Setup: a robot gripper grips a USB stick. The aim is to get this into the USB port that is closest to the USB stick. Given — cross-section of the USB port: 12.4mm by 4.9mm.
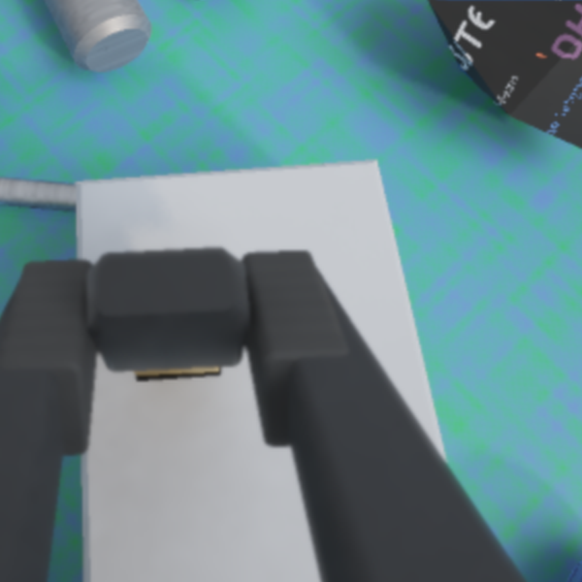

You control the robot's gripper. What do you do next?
Tilt the USB stick's upper end 3° toward the bottom of the picture, pivoting on its tip. Then guide it straight in.
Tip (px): [175, 357]
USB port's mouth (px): [177, 361]
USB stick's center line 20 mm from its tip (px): [170, 319]
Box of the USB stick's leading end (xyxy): [133, 338, 219, 375]
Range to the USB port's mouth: 11.2 cm
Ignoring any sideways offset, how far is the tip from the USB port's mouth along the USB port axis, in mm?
Can't tell exactly from nearly end-on: roughly 0 to 10 mm. A look from the side would help.
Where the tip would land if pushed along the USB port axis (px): [175, 358]
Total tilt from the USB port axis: 3°
